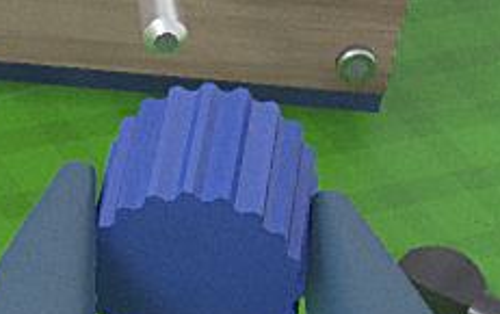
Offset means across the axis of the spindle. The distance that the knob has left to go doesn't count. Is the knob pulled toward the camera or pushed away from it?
pushed

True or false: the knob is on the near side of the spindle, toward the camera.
False

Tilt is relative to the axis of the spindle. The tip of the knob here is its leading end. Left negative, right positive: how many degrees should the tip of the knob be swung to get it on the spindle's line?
-12°

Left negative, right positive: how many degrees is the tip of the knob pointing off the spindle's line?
12°

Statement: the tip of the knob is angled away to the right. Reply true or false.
true

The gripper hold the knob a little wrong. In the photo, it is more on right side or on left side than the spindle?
Right side

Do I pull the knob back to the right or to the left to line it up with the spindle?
left

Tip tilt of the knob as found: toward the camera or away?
As found, the tip is tilted 2° away from the camera.

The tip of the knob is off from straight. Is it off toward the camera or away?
away

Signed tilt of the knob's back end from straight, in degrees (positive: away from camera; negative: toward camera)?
-2°
